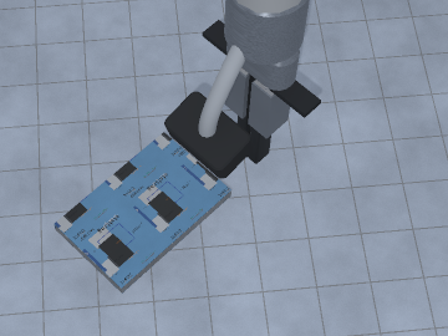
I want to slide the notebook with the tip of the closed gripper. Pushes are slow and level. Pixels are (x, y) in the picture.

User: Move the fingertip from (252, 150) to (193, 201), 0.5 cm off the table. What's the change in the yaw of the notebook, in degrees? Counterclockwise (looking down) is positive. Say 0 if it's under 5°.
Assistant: -6
